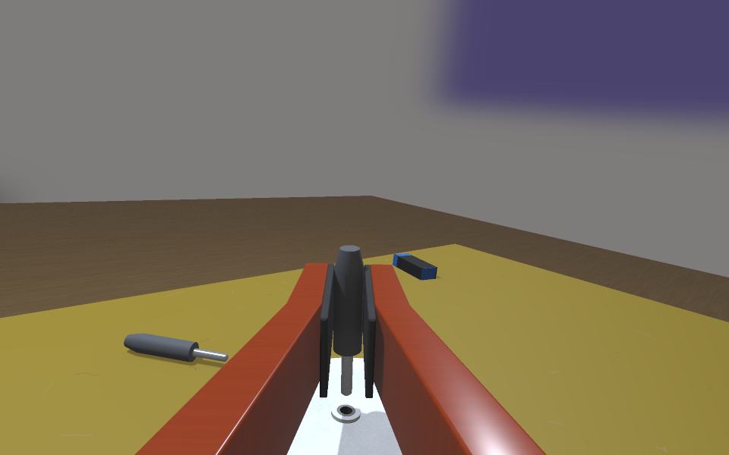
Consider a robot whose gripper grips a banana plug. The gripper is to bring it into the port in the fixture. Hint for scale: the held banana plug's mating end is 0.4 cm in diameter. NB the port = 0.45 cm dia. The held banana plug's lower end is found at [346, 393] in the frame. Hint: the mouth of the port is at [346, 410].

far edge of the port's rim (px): [346, 406]
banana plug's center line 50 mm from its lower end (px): [349, 260]
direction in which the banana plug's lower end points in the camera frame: [-0.03, 0.96, 0.27]
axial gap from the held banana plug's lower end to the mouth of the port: 6.6 mm
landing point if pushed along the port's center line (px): [344, 409]
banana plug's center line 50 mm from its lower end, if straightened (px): [360, 258]
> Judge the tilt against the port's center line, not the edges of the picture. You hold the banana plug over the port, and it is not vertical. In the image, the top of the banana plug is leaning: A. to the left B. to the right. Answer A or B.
A
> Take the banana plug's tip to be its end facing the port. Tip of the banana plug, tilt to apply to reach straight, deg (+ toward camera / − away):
4°
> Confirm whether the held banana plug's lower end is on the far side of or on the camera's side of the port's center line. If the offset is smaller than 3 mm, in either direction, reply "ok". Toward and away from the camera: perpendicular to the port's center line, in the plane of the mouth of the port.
ok
